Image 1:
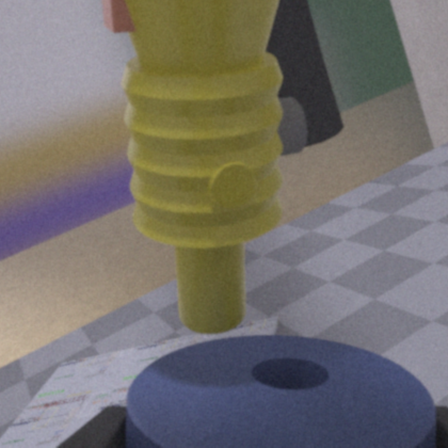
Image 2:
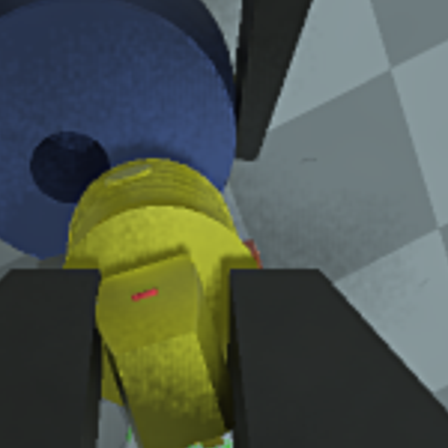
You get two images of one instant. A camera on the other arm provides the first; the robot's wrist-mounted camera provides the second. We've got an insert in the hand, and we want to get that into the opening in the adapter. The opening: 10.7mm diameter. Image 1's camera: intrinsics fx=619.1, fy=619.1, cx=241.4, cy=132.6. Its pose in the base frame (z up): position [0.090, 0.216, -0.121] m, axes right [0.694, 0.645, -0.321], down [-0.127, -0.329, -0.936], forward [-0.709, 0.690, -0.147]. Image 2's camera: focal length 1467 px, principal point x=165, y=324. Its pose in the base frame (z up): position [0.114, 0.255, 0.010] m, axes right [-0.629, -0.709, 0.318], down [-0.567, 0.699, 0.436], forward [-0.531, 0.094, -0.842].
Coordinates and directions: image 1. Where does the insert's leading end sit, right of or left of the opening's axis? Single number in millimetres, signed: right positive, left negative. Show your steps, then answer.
Tip at x=212, y=314, opening at x=290, y=372
Gap along the axis ≈ 7.4 mm
Pushed straight in, it lands at x=212, y=367
Its miss has a component of 77.9 px left
Scale that way ≈ 7.21 px/mm
Offset = 77.9 / 7.21 = 10.8 mm
Answer: -10.8
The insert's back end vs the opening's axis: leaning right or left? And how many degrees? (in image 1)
Left, 1°
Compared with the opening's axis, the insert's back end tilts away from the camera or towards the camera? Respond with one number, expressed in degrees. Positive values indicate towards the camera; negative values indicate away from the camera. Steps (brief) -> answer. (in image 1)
If it were straight, the insert would be seen about 72° from end-on
It's seen about 55° from end-on
Its back end leans 72 - 55 = 17° towards the camera, so its tip points away from the camera
Answer: 17
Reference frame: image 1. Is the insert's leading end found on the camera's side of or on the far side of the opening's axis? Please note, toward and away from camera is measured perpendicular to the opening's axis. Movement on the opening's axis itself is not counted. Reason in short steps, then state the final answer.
Image 1: tip at x=212, y=314, opening at x=290, y=372
Image 2: tip at x=148, y=213, opening at x=70, y=167
Let g be the gap along the axis, d the offset away from image 1's camera, and s the offset to the right in image 1
s ≈ -10.8 mm
In image 1 it looks 7.2 mm out along the axis: 0.92 g + 0.38 d + 0.02 s = 7.2
In image 2 it looks 4.0 mm out along the axis: 0.46 g + 0.88 d + 0.07 s = 4.0
Solving: g = 7.4 mm, d = 1.5 mm
Answer: Far side
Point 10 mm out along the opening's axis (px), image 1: x=290, y=300
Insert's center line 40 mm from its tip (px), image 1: x=200, y=28
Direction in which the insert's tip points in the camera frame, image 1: [0.02, 0.95, 0.32]
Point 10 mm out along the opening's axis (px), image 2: x=64, y=204
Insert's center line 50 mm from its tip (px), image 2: x=161, y=319
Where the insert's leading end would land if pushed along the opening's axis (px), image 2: x=150, y=186
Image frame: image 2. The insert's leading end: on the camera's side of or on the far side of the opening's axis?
Far side
